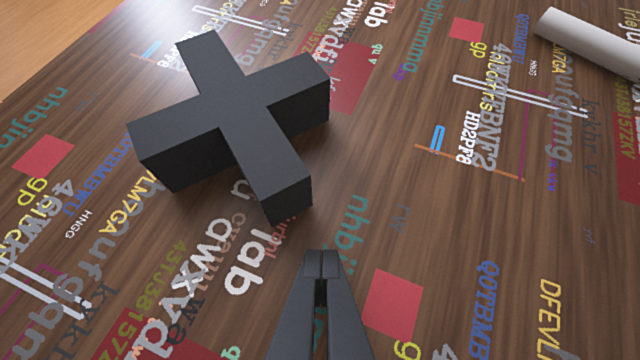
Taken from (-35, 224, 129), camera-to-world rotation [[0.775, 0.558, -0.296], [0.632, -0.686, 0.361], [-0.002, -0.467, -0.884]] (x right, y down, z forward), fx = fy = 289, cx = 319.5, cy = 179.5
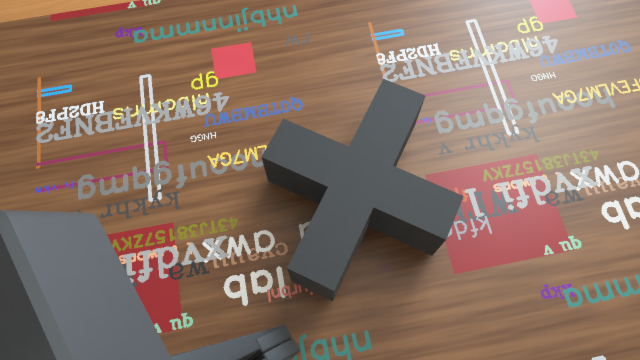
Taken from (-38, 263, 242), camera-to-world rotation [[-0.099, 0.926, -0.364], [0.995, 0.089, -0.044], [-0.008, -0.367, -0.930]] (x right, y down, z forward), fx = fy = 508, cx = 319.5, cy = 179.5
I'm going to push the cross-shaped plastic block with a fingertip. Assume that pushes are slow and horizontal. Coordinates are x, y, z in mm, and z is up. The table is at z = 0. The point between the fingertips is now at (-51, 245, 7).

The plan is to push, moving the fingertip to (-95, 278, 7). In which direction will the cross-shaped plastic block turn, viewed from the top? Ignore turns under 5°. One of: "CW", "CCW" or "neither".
CCW

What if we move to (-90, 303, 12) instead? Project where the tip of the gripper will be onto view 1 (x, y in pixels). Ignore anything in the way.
(334, 121)

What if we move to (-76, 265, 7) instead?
(308, 193)
